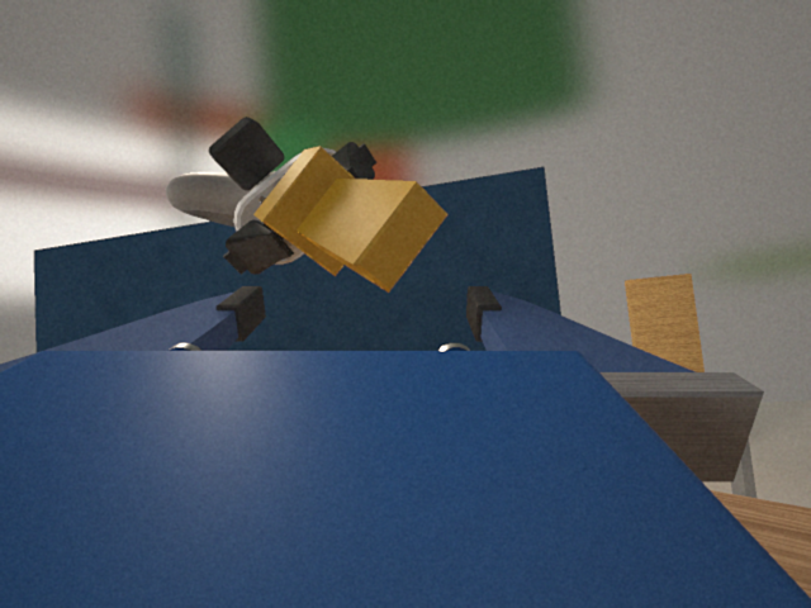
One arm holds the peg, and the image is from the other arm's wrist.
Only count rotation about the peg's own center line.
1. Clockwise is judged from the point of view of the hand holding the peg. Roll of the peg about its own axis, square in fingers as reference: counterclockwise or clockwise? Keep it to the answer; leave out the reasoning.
clockwise
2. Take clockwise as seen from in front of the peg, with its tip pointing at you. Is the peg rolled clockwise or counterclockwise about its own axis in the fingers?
counterclockwise
